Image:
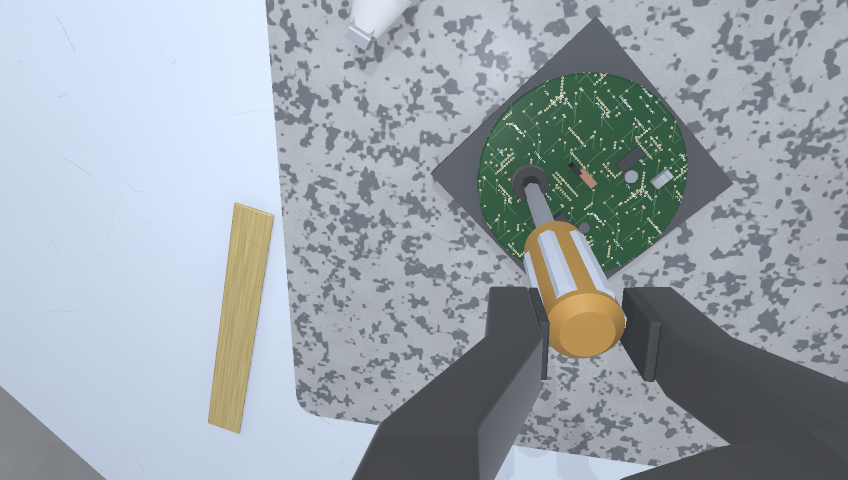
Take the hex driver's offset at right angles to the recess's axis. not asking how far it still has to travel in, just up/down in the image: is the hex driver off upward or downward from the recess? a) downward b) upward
a

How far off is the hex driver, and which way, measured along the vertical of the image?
1.5 mm toward the bottom

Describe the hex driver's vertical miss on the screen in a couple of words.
Too far down

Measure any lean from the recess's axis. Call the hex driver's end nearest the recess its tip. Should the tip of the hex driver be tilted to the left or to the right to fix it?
The tip should be tilted to the right.

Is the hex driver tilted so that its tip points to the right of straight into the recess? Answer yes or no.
no

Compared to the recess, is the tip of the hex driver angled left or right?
Left.

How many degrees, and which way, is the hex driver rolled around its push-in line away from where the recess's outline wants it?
21° clockwise.

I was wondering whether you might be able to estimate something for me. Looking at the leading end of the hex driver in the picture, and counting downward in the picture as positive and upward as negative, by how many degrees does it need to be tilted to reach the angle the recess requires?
+8°

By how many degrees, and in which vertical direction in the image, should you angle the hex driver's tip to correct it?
8° down

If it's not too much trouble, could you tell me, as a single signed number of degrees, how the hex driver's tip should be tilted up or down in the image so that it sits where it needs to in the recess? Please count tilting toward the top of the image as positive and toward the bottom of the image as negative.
-8°
